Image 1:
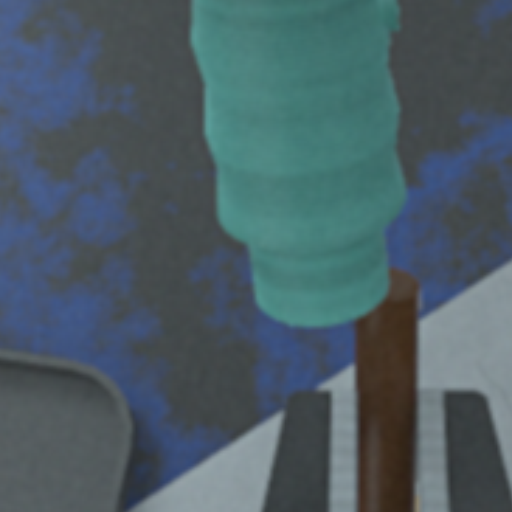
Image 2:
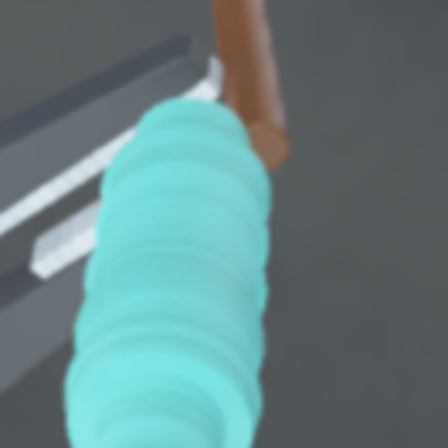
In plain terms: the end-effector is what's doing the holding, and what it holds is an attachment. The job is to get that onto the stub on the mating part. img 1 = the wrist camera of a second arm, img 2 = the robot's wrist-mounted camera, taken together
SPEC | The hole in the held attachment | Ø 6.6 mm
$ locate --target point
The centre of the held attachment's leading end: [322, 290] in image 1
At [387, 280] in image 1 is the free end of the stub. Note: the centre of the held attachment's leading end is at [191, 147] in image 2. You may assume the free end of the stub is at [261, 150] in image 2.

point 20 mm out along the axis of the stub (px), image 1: [388, 86]
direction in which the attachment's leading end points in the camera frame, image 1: [0.09, 0.88, 0.46]
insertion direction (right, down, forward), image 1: [0.00, 0.92, 0.40]
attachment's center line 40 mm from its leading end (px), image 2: [165, 372]
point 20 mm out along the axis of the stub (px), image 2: [277, 257]
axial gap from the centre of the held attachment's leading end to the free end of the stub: 2 mm
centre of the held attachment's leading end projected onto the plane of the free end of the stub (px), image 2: [190, 139]
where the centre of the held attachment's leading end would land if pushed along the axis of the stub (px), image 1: [322, 305]
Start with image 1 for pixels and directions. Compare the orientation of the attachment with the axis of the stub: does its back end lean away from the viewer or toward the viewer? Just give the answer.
toward
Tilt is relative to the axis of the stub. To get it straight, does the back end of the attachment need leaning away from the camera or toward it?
Away from the camera
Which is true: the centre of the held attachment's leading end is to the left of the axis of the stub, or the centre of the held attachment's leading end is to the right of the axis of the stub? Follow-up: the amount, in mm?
left, 6 mm
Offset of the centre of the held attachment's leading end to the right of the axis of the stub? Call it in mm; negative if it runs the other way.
-6
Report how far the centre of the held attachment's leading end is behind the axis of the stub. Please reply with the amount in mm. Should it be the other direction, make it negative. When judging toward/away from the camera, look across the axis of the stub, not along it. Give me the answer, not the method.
-5
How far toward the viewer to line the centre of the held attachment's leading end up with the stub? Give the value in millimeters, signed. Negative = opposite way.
-5
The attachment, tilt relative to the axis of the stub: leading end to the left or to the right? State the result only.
right
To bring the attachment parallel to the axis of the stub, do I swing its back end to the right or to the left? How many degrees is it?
right, 5°
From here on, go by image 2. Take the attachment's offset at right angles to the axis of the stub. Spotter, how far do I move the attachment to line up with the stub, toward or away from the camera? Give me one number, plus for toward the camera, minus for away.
-2 mm
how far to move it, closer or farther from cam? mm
farther, 2 mm
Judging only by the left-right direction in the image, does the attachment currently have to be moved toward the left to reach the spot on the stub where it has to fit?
No
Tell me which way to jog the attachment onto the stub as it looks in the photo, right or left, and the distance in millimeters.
Right, 7 millimeters
